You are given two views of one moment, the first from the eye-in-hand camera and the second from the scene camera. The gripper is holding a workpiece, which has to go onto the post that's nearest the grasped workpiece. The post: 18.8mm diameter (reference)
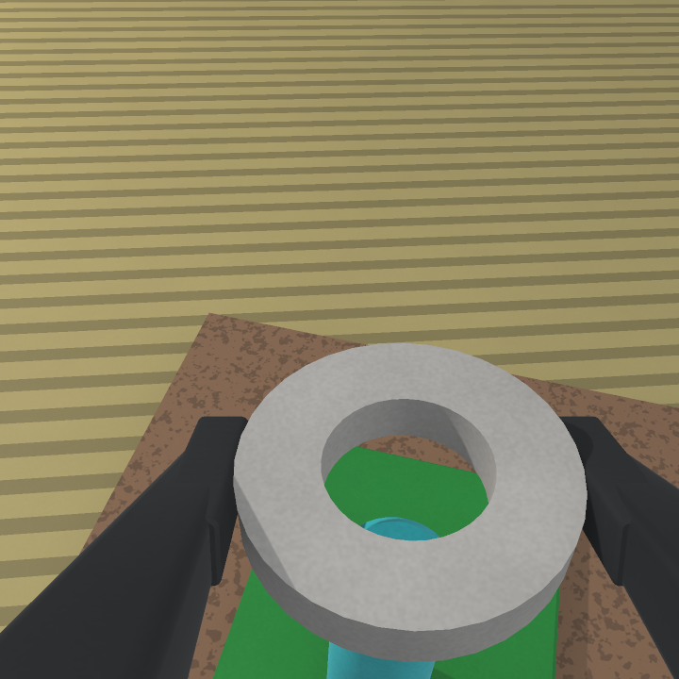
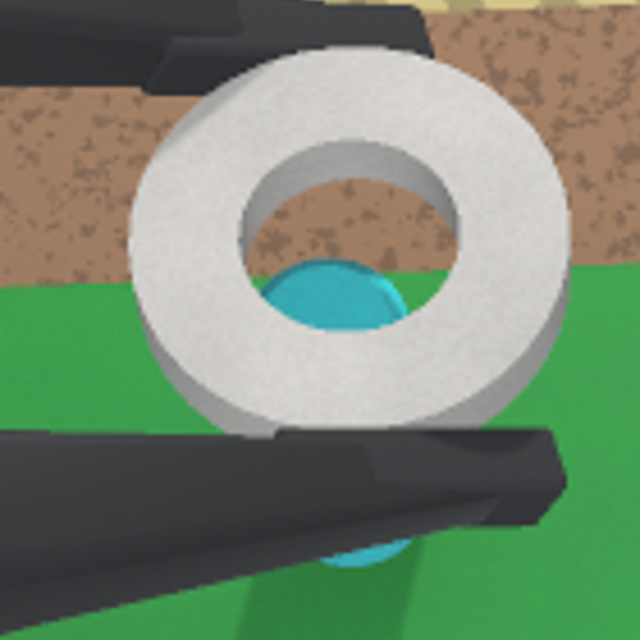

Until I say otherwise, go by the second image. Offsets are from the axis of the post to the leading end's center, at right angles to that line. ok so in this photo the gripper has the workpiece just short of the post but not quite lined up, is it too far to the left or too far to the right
too far to the right

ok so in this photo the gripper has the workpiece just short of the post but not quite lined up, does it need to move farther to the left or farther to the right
farther to the left

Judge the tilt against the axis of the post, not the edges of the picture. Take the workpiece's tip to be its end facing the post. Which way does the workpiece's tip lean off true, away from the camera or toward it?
Toward

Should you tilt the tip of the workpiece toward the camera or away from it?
away
